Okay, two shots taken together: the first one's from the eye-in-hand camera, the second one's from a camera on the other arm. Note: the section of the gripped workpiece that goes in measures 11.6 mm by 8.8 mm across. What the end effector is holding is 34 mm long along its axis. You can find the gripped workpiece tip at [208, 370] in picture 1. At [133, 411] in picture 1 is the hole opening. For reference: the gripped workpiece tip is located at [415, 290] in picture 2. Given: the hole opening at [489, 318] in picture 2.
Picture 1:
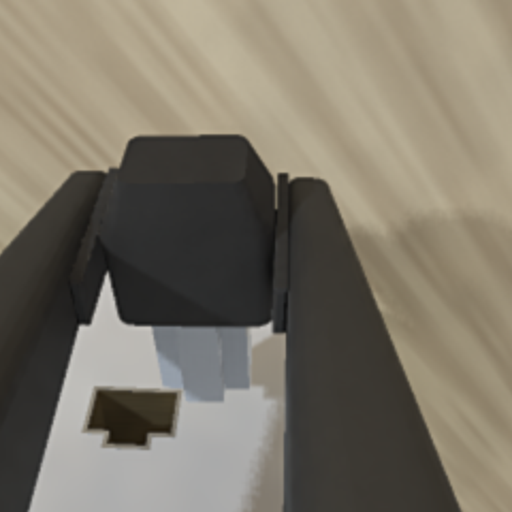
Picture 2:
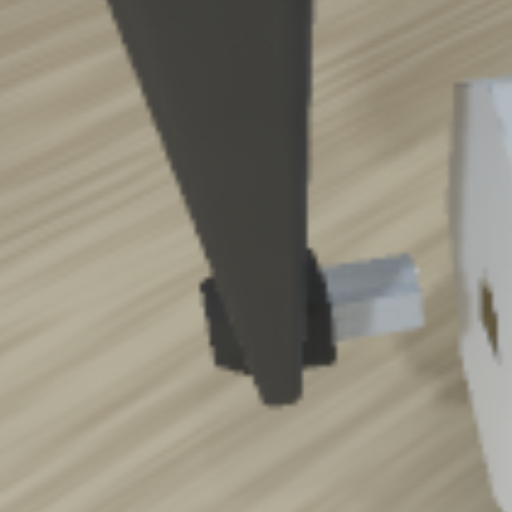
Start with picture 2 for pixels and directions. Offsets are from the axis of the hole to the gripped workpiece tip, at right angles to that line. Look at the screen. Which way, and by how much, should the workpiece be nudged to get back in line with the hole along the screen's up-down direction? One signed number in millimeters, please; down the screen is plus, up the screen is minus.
+6.0 mm
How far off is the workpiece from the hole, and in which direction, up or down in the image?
6.0 mm up
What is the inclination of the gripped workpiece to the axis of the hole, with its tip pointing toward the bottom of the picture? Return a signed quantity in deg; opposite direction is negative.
-1
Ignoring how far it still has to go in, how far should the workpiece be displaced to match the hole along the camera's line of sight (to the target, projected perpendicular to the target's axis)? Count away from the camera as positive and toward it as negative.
-9.7 mm
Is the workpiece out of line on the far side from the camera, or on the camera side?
On the far side from the camera, 9.7 mm.
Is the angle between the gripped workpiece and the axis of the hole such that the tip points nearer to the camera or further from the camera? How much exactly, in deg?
Further, 2°
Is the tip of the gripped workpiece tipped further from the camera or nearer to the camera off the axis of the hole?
Further
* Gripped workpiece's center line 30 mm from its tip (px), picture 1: [188, 191]
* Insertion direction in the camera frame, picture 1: [0.01, 0.73, 0.68]
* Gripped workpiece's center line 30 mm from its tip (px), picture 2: [233, 320]
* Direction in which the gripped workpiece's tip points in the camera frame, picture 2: [0.98, -0.18, 0.11]
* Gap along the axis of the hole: 9.8 mm
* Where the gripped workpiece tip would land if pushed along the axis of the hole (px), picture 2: [473, 281]
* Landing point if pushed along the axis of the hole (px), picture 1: [210, 413]
